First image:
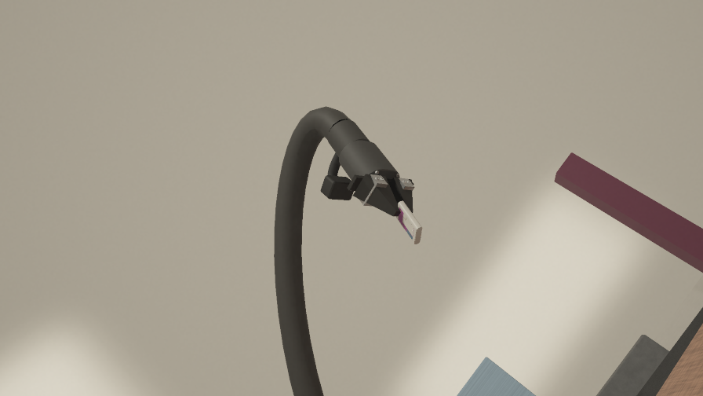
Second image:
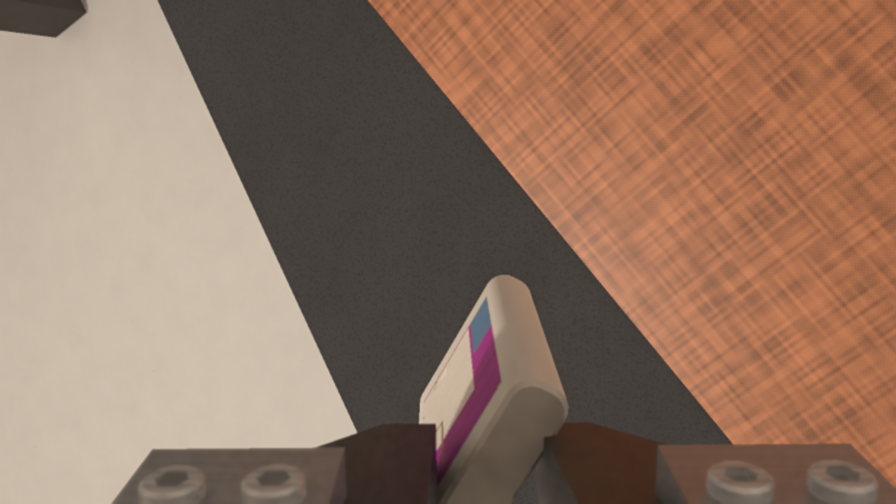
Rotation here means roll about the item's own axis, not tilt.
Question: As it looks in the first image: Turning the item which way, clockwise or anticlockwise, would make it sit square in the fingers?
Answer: clockwise
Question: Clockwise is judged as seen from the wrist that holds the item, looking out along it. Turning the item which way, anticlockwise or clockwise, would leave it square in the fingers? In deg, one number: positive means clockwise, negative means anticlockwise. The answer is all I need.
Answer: -30
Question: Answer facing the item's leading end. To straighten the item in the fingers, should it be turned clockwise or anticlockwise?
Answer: clockwise
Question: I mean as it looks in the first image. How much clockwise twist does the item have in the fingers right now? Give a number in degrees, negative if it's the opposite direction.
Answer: -30
